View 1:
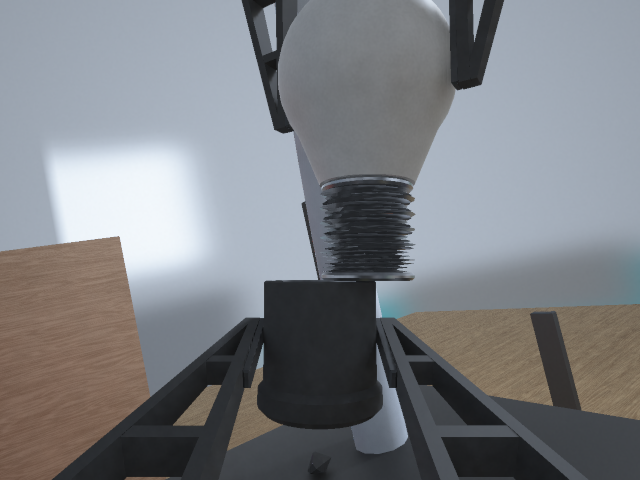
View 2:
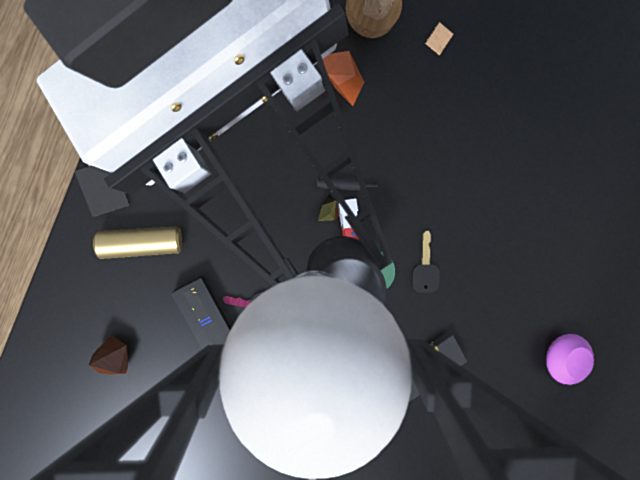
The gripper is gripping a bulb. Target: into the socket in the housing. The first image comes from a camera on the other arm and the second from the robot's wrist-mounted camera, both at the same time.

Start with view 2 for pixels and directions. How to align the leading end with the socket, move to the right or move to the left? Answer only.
Right
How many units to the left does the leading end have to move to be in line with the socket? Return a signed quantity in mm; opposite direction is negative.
-13.8
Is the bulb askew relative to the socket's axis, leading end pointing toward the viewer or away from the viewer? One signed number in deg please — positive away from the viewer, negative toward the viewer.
0
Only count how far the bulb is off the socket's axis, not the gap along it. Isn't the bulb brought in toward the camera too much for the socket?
No
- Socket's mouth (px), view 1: (320, 280)
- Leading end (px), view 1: (367, 280)
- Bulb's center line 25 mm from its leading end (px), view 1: (366, 188)
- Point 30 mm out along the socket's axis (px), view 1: (320, 176)
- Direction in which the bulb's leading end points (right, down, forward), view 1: [0.00, 1.00, -0.08]
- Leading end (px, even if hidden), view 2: (314, 300)
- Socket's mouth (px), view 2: (348, 292)
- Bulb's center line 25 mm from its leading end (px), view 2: (314, 324)
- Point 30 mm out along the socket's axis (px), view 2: (356, 320)
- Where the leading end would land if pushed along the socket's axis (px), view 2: (314, 300)
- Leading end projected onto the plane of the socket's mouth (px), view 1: (367, 280)
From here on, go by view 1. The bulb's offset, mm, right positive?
13.1 mm
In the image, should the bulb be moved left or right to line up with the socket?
Left
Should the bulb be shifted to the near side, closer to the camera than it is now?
No
